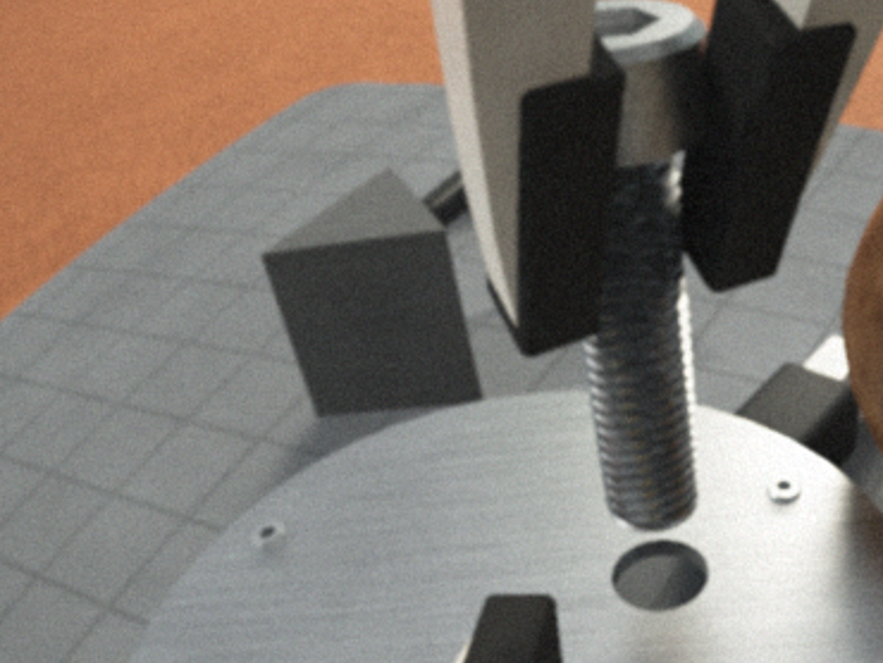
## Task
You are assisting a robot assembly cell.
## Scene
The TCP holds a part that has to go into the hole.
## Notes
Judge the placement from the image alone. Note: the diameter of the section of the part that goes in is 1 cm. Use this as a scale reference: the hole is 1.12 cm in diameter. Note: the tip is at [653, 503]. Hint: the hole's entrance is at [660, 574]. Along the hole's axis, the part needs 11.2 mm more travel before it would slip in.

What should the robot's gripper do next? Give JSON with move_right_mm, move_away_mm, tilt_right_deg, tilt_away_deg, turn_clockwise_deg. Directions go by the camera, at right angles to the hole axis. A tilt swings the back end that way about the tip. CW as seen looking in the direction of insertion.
{"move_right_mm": -0.1, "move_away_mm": 0.2, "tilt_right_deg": 0, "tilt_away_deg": 0, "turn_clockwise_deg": 0}
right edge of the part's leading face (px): [698, 497]
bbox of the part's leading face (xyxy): [607, 472, 698, 535]
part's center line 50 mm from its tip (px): [605, 37]
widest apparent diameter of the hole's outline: 99 px
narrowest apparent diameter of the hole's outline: 72 px
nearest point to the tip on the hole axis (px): [651, 501]
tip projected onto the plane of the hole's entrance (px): [661, 575]
